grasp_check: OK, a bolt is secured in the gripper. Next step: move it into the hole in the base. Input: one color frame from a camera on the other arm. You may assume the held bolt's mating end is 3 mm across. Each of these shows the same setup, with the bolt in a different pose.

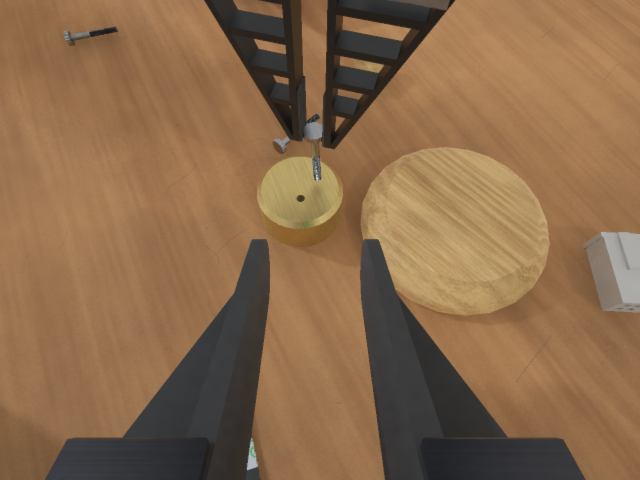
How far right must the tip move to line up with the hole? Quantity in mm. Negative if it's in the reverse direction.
-6.7
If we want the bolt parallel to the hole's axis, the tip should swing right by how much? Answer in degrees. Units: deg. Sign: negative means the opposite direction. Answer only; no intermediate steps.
-3
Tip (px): (317, 178)
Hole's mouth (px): (300, 198)
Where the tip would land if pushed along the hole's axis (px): (317, 183)
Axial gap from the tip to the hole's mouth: 3.5 mm

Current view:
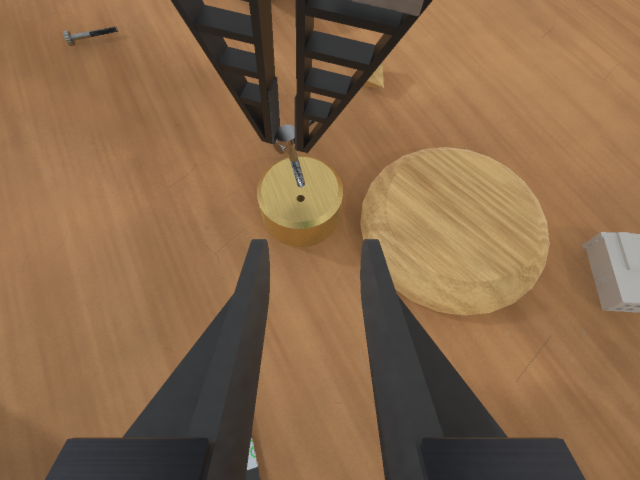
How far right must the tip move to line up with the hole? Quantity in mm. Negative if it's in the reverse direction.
-0.6
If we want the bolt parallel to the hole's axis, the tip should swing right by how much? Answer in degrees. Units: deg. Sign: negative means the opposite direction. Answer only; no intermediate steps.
-8
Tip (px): (301, 184)
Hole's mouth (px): (300, 198)
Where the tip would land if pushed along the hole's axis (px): (302, 194)
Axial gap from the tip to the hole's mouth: 7.0 mm
